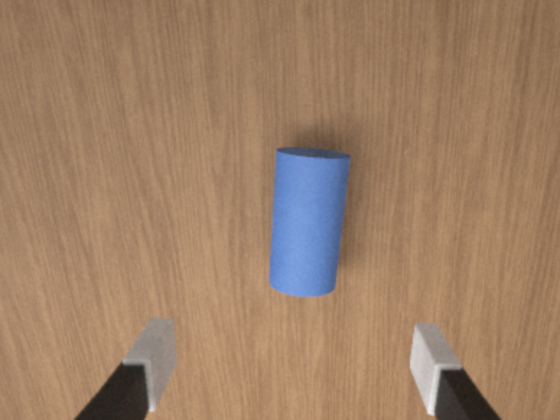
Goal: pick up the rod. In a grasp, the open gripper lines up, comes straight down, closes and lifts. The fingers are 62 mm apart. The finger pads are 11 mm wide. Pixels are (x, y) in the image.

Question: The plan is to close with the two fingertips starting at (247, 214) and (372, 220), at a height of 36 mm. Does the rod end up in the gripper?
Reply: No.
